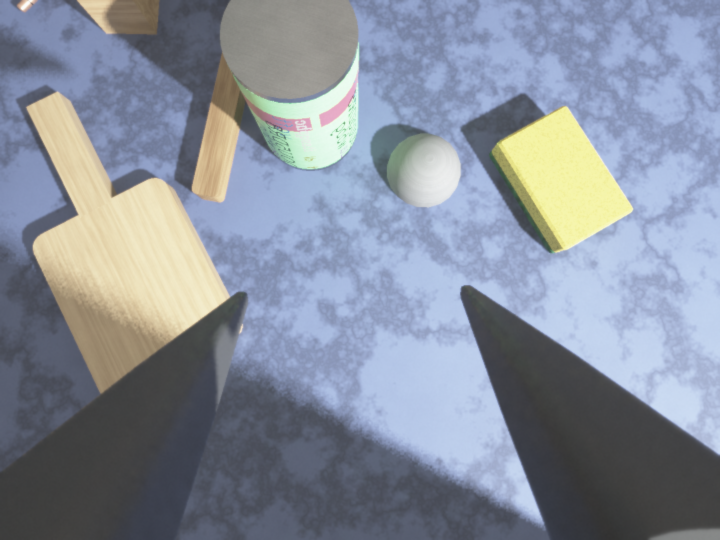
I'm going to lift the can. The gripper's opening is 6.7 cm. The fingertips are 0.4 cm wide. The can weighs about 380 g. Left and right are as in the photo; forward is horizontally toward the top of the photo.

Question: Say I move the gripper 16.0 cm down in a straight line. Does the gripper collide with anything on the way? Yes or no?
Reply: No
